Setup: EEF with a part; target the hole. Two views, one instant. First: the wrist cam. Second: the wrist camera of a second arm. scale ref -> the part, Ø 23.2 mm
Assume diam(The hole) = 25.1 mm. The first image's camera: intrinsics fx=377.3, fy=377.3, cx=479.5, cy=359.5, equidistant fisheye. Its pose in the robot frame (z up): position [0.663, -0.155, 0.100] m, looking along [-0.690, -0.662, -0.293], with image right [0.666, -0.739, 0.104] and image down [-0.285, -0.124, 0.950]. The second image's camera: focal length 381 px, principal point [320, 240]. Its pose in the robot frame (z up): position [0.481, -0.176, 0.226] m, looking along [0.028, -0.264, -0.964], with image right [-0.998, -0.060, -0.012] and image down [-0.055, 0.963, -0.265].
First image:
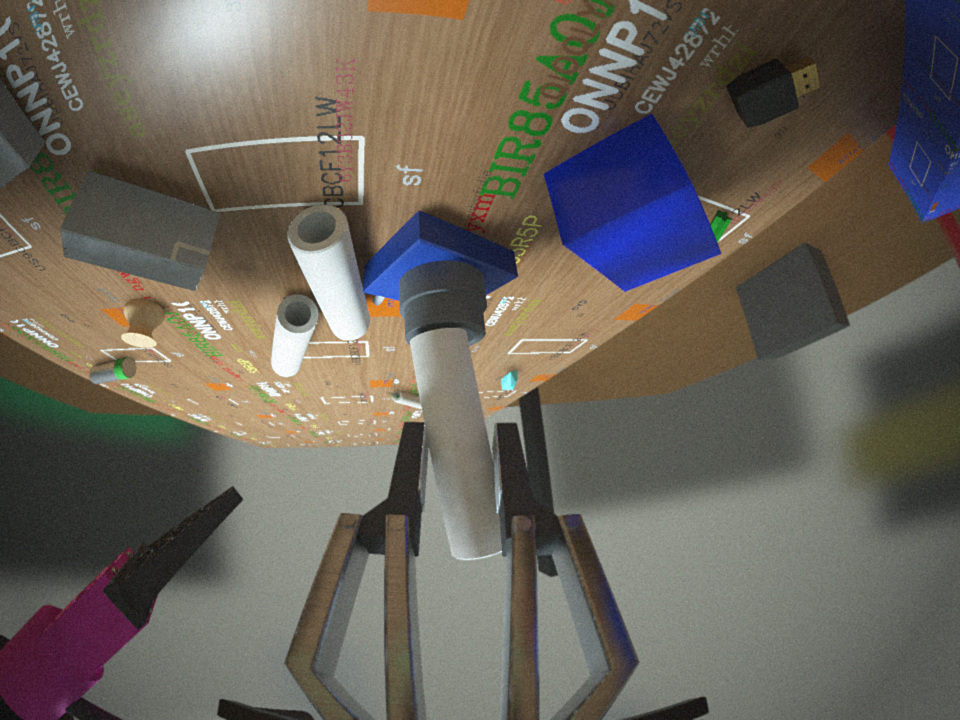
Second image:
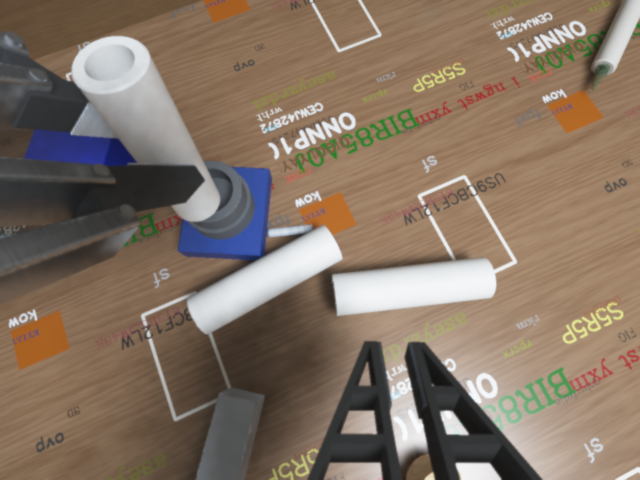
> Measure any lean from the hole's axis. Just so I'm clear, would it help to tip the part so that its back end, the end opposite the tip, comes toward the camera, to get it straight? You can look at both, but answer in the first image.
Yes
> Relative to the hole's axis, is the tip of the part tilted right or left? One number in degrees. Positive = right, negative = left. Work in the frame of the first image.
-6
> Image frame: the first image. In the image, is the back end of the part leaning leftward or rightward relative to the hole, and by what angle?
Rightward, 6°
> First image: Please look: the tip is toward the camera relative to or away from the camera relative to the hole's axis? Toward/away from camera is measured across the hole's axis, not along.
toward
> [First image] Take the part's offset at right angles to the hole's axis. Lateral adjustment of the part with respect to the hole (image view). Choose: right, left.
Right
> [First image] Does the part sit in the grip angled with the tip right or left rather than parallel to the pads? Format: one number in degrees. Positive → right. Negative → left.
-12
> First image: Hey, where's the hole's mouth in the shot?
[445, 338]
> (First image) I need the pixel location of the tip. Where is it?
[438, 337]
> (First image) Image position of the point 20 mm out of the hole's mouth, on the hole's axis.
[449, 383]
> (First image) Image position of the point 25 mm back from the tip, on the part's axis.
[449, 398]
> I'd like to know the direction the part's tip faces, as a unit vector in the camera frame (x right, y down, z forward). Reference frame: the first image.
[-0.20, -0.96, 0.21]
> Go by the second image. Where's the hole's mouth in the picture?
[208, 190]
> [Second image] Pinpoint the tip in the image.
[197, 201]
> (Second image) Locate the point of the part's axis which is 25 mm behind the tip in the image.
[180, 174]
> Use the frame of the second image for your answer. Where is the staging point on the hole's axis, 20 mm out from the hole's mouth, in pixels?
[196, 173]
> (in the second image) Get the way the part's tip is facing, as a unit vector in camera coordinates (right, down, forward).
[0.01, 0.39, 0.92]
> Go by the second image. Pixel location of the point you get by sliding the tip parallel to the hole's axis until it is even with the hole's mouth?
[198, 202]
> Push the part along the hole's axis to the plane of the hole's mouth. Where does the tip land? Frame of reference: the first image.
[437, 331]
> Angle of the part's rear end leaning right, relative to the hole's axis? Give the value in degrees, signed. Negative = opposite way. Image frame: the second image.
0
